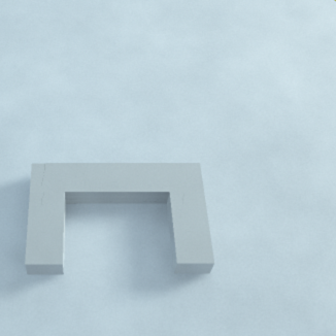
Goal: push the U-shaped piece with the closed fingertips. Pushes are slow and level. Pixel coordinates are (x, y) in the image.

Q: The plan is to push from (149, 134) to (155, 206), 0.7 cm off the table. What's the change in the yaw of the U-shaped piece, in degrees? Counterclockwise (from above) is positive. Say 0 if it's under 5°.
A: -34
